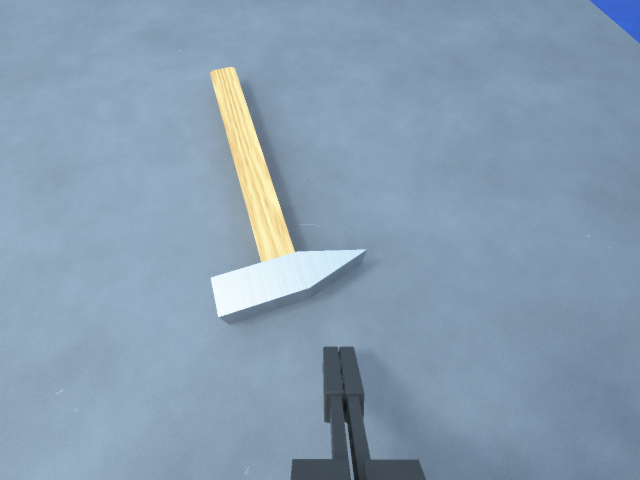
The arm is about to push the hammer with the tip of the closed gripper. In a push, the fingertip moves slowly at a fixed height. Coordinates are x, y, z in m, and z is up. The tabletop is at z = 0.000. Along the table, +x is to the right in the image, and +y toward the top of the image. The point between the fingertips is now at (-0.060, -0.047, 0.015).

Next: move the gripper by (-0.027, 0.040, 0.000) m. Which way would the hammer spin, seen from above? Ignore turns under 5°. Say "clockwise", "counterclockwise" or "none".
none
